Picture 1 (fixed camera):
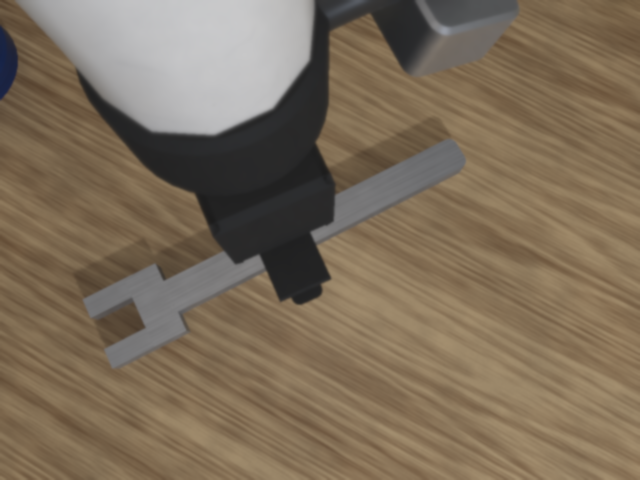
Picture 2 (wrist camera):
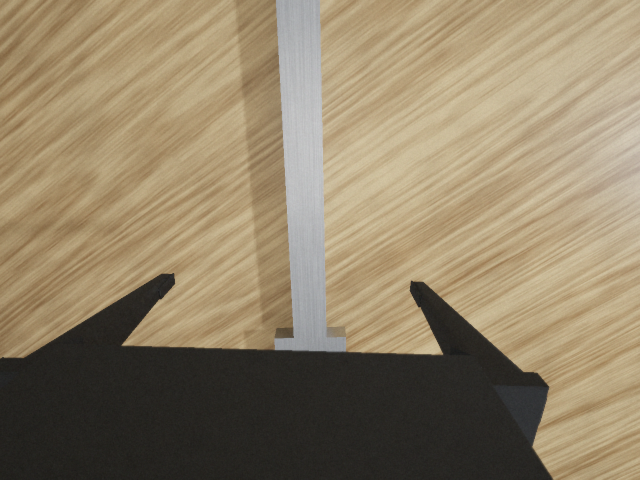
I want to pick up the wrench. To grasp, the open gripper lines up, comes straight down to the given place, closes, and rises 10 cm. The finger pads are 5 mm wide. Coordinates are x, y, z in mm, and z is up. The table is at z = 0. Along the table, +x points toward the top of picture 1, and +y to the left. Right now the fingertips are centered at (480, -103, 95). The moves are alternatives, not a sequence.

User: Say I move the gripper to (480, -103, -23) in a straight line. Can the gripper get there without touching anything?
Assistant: No.

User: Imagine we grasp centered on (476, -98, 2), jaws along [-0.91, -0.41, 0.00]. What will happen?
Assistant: It's held firmly, and lifts cleanly.

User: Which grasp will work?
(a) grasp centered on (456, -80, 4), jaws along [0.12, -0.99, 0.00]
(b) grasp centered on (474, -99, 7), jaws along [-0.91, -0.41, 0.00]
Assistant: (b)
